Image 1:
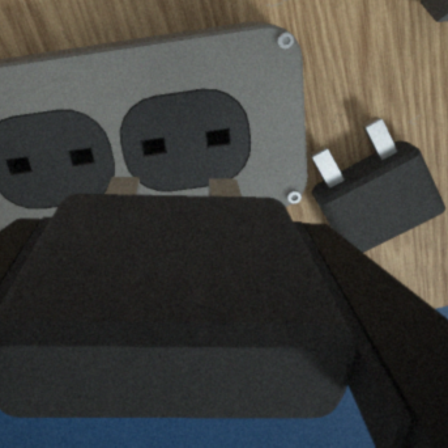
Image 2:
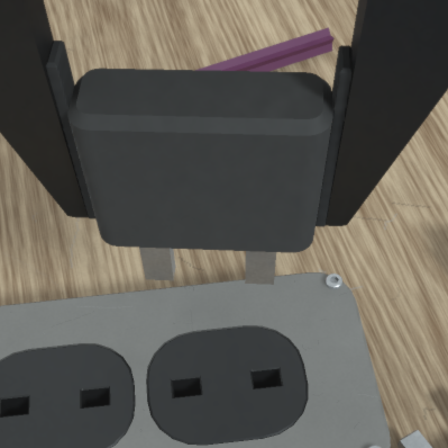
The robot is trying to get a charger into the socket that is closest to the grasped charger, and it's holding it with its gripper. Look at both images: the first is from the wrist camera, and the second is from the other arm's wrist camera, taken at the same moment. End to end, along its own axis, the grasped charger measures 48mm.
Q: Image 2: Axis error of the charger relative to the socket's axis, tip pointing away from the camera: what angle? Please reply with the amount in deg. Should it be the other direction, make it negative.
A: 0
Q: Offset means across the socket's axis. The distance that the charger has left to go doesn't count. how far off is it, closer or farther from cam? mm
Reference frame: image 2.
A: farther, 5 mm
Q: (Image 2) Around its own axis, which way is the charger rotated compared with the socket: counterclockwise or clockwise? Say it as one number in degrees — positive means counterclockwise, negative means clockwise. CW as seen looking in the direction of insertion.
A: -10
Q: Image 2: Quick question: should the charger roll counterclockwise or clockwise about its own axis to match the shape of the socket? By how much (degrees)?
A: Counterclockwise, 10°
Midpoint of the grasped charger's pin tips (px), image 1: (174, 184)
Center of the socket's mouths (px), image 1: (185, 142)
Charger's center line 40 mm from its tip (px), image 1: (171, 326)
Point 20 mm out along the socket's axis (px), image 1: (186, 167)
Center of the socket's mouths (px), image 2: (226, 382)
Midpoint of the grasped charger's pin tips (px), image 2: (210, 276)
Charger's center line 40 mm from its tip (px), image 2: (202, 132)
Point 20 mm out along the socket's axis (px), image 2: (225, 344)
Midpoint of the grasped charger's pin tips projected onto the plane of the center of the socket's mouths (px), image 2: (215, 365)
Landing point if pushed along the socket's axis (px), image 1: (176, 128)
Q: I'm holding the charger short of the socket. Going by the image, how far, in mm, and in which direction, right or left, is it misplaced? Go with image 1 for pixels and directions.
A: 3 mm, left
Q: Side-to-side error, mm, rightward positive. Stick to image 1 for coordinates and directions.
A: -3 mm
